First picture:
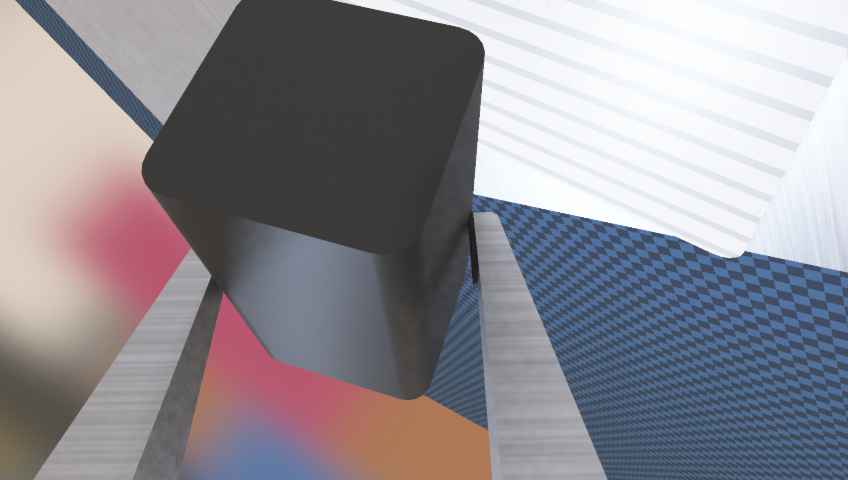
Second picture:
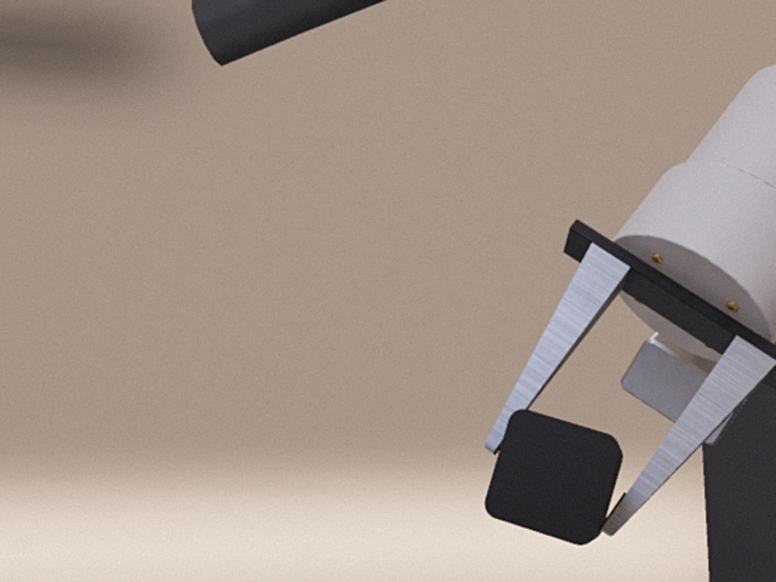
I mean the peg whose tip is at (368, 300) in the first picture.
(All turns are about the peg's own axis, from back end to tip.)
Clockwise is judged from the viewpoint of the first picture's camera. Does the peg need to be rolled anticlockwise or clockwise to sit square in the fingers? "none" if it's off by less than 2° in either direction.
Anticlockwise
